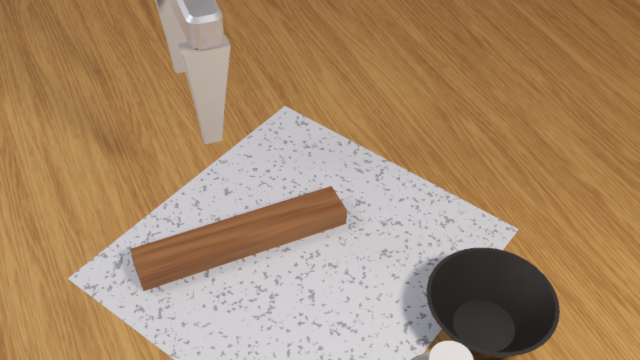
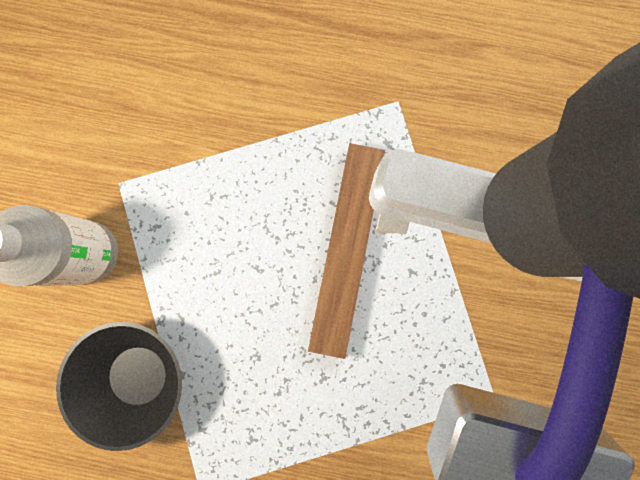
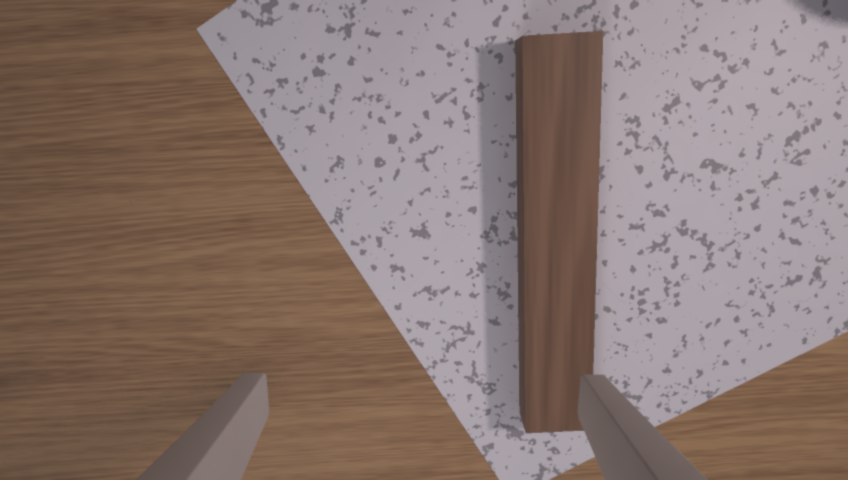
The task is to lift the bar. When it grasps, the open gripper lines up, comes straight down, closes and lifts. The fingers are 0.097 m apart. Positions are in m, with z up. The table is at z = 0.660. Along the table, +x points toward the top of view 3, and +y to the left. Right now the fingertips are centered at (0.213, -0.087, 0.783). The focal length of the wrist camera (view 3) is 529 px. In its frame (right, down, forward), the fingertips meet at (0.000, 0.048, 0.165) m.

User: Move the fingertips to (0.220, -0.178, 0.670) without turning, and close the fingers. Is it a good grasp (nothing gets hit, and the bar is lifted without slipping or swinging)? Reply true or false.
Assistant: true

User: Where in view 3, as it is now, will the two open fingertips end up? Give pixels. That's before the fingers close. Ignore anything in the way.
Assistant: (506, 262) and (694, 263)

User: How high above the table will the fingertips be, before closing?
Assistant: 0.010 m

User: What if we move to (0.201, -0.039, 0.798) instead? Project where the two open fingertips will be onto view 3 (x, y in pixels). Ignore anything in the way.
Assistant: (92, 458) and (427, 459)

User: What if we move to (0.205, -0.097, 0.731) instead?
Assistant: (330, 342) and (566, 343)
